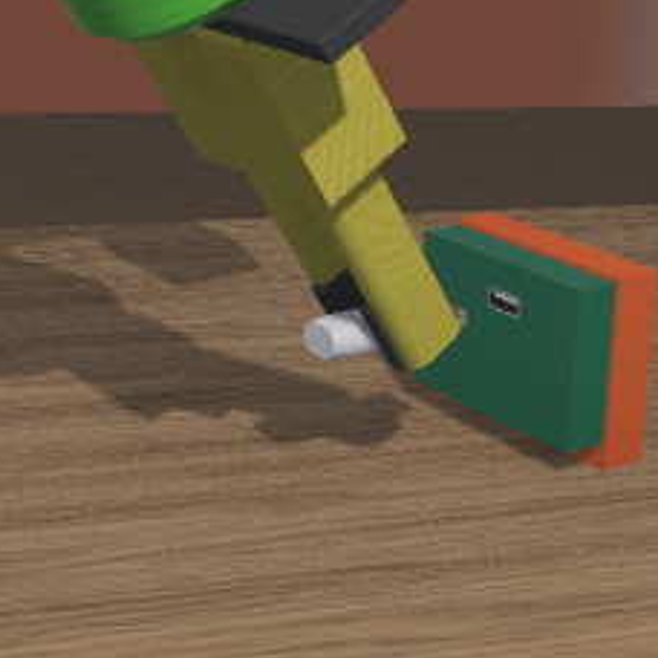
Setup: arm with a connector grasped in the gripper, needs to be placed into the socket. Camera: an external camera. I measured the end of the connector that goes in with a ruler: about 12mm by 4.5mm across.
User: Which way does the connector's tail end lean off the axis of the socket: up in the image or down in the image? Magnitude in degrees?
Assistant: 0°

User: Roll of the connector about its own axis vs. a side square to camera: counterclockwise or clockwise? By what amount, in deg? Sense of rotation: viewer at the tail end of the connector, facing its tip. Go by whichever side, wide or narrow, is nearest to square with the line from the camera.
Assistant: clockwise, 24°

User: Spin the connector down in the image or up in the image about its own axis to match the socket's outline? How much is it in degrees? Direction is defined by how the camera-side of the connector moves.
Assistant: 0°

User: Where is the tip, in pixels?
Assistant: (453, 312)

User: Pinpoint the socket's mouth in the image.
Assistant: (503, 302)

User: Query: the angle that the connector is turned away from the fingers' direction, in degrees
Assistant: 56°

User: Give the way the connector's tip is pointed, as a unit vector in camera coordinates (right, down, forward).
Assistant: [0.75, -0.09, 0.65]

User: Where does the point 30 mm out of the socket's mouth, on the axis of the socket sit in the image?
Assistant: (423, 318)

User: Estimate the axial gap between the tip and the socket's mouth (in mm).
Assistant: 19.1 mm

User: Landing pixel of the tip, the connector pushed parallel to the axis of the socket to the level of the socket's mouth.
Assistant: (503, 302)

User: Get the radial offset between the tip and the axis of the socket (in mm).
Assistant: 0.1 mm
